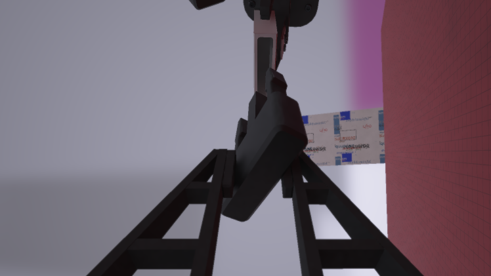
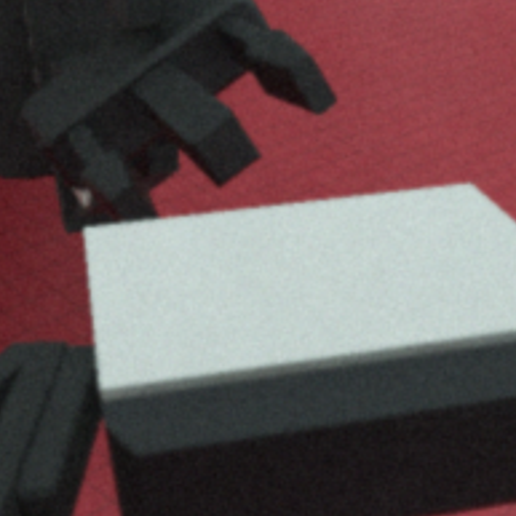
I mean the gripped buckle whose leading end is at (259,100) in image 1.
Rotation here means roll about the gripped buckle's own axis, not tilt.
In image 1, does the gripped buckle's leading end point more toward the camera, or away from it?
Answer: Away
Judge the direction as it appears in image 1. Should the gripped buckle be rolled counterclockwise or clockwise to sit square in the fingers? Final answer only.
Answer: Counterclockwise
